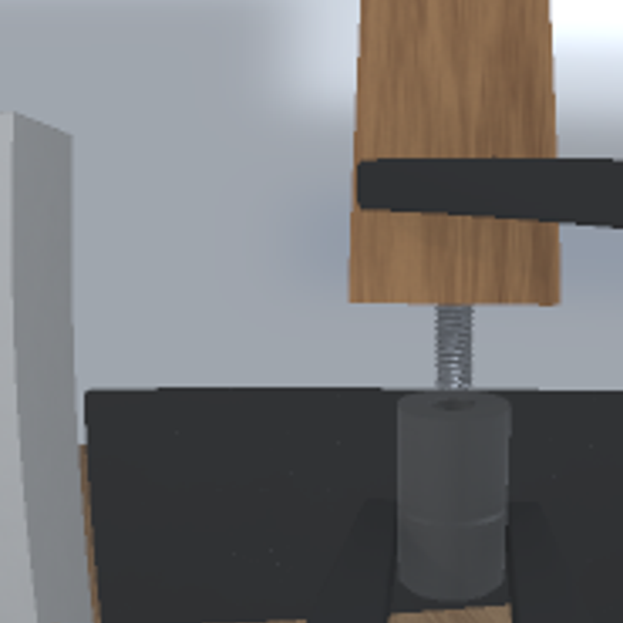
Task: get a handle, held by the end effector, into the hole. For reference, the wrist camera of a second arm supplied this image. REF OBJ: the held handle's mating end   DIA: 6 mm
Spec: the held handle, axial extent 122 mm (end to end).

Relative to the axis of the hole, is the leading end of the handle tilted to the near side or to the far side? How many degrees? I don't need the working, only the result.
0.0°
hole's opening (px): x=453, y=403
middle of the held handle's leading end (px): x=453, y=385
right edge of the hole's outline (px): x=475, y=404
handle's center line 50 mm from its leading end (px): x=455, y=57
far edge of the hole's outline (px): x=453, y=398
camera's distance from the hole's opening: 14.0 cm
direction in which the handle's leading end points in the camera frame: [0.00, 0.94, 0.33]
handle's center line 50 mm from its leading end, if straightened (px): x=455, y=57
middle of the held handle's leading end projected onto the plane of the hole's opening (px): x=453, y=403
